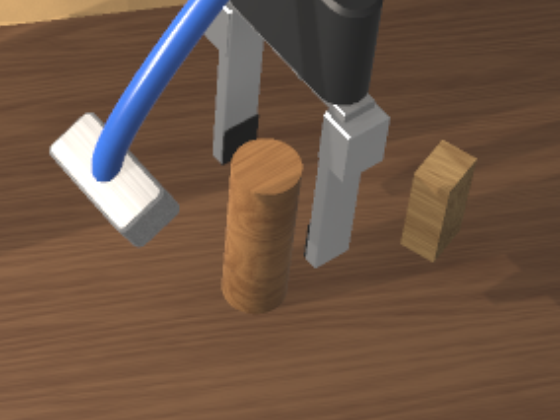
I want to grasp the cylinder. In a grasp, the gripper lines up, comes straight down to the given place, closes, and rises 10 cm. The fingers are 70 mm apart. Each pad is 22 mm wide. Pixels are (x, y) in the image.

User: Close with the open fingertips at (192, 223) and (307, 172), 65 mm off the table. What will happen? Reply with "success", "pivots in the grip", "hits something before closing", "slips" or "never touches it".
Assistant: success
